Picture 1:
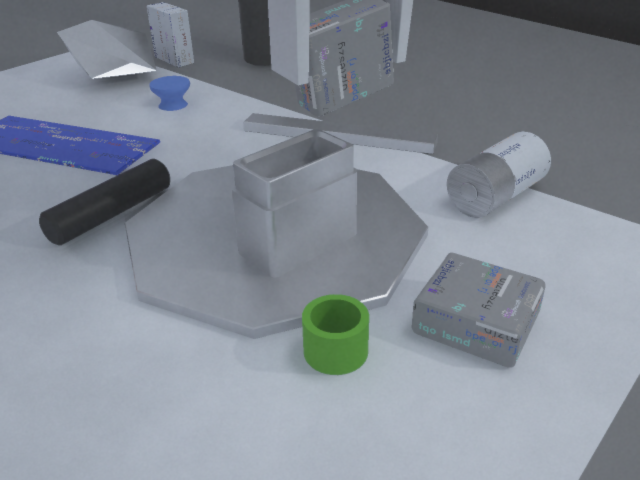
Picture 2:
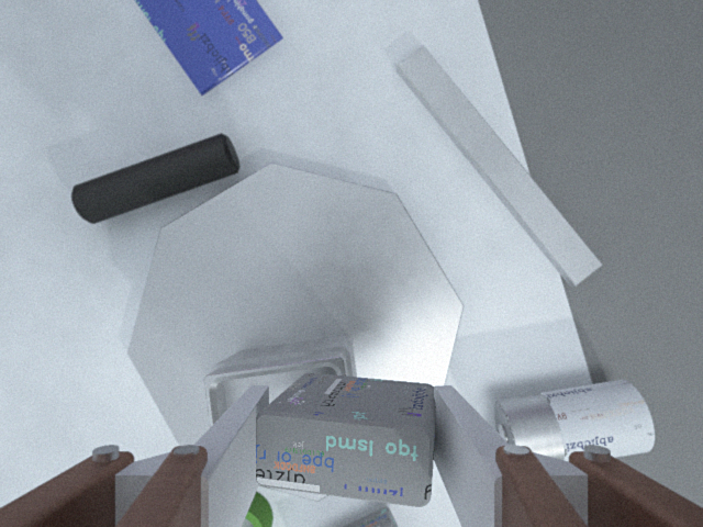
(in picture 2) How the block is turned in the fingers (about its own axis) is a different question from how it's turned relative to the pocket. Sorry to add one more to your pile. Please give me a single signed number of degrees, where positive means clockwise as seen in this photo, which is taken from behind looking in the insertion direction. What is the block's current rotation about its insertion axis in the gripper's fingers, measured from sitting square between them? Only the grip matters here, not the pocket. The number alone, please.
2

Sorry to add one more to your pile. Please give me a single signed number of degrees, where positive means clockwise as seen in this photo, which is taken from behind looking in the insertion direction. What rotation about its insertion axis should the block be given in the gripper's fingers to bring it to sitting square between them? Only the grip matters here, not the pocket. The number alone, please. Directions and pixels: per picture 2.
-2

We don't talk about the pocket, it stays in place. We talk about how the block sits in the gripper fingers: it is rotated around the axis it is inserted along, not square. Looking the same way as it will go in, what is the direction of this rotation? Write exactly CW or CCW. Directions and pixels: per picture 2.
CW

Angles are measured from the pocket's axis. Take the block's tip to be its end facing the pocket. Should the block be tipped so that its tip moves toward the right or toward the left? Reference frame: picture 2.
Its tip should move toward the left.

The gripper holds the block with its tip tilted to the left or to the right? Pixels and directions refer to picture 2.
The tip is tilted to the right.

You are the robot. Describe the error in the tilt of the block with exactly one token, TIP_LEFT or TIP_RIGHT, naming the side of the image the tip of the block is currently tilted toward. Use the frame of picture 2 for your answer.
TIP_RIGHT

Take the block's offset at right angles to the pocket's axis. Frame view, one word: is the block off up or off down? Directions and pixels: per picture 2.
up

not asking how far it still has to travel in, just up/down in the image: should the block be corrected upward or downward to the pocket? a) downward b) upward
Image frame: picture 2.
a

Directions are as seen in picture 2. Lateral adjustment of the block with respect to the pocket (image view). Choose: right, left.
Left

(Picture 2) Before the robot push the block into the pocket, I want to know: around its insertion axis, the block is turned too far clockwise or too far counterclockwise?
Too far clockwise

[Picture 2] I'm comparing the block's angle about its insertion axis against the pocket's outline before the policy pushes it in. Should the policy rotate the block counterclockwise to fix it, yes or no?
Yes.

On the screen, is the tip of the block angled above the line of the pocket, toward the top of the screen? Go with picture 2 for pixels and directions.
Yes

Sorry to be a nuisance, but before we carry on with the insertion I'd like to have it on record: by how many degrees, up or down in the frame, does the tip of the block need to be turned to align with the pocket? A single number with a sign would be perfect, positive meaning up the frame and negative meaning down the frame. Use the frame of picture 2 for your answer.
-4°

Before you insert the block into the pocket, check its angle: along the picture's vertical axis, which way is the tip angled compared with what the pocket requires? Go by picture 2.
Up
